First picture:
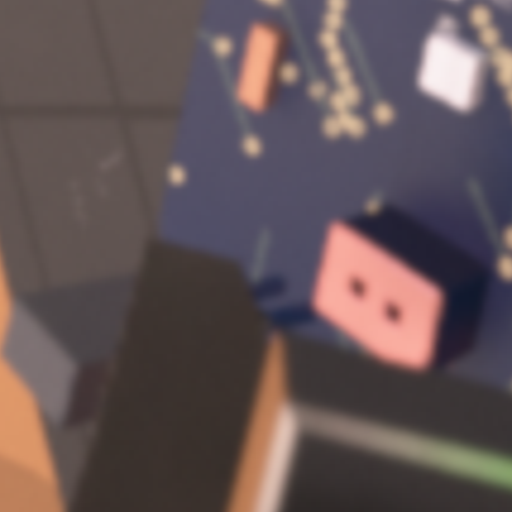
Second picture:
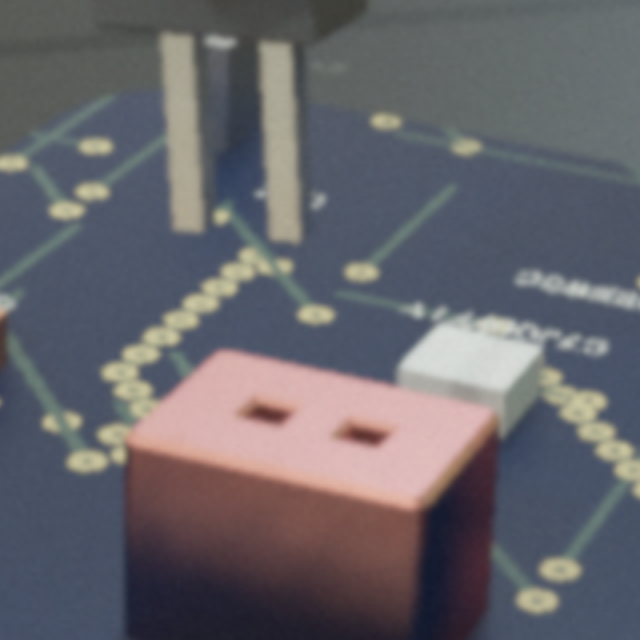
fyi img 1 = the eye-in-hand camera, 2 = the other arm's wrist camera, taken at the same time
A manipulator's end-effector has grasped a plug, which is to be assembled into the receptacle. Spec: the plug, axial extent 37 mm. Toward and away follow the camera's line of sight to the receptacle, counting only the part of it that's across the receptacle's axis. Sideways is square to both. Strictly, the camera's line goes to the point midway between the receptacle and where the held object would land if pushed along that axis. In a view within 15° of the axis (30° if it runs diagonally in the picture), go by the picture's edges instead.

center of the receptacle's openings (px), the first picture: [373, 301]
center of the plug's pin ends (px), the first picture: [297, 297]
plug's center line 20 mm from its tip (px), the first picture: [164, 329]
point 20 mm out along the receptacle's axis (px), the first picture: [262, 356]
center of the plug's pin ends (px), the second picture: [243, 230]
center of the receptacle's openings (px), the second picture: [316, 420]
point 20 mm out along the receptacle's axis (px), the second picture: [328, 38]
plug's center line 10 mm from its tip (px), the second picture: [232, 29]
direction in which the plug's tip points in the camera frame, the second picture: [-0.01, 0.95, 0.32]
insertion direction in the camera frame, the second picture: [-0.09, 0.91, 0.40]
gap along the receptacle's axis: 9 mm
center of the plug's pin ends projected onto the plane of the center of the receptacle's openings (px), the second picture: [240, 397]
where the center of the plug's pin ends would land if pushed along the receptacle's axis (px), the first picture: [345, 275]
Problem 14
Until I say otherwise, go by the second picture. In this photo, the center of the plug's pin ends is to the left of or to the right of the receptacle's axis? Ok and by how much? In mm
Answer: 4 mm left
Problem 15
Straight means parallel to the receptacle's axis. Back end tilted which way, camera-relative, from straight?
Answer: Away from the camera.
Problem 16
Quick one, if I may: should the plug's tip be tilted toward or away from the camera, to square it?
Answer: Away
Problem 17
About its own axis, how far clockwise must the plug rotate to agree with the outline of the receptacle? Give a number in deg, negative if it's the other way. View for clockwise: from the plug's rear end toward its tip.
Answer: 0.0
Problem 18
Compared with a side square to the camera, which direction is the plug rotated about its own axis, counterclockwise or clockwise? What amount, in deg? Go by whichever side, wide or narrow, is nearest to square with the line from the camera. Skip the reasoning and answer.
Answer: 26.7° clockwise
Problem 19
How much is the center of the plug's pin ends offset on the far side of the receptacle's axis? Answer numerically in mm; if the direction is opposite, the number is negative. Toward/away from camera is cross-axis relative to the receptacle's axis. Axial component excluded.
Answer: 2
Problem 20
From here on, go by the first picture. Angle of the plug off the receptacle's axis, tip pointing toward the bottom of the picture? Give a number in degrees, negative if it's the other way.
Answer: 6.7
